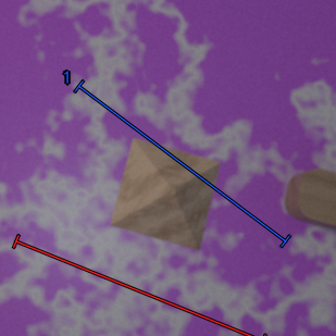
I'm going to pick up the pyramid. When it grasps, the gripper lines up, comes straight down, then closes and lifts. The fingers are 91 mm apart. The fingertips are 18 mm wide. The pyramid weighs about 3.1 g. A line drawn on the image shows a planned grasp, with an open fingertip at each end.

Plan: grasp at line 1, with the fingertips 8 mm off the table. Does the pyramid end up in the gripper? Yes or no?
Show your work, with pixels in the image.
Open fingertips: [79, 86] and [285, 241]
Way in: clear.
The fingers overlap it by 4 mm from their tips.
They meet a corner or a slope.
That's too steep for friction to hold.
Answer: No
